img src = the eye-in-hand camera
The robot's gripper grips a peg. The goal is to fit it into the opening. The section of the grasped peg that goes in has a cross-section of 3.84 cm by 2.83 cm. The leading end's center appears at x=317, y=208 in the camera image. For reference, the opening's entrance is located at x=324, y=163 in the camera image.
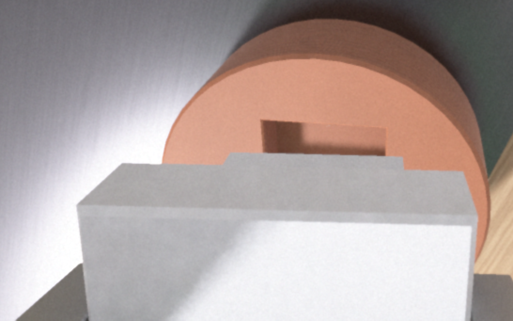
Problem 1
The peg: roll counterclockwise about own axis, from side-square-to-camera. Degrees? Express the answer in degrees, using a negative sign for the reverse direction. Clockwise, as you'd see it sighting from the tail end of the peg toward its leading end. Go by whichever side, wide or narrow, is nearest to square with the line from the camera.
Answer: 11.4

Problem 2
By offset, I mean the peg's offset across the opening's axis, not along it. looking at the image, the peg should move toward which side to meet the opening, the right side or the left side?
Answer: the left side

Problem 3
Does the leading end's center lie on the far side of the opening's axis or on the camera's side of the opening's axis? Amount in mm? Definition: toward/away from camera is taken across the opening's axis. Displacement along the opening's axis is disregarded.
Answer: camera's side, 17.7 mm

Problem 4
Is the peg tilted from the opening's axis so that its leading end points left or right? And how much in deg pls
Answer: left, 2.3°

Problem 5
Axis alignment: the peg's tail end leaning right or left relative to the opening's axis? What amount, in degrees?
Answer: right, 2.3°

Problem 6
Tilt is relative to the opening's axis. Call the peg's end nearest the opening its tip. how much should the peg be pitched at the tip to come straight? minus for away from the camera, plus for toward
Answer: +9.8°

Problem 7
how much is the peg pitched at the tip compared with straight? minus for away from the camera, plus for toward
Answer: -9.8°

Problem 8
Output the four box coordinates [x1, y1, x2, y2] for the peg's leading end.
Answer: [237, 155, 397, 260]

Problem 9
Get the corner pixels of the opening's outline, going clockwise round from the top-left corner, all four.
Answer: x=262, y=120, x=386, y=128, x=384, y=205, x=267, y=196

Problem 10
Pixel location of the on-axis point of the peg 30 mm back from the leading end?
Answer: x=296, y=303

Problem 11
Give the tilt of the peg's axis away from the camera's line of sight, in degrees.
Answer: 31.8°

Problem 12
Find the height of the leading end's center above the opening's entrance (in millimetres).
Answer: 40.5 mm

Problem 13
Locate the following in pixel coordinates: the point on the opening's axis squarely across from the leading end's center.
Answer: x=292, y=261

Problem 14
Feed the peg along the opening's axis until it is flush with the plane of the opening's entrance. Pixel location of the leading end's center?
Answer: x=344, y=119

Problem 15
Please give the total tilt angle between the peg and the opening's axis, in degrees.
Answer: 10.1°
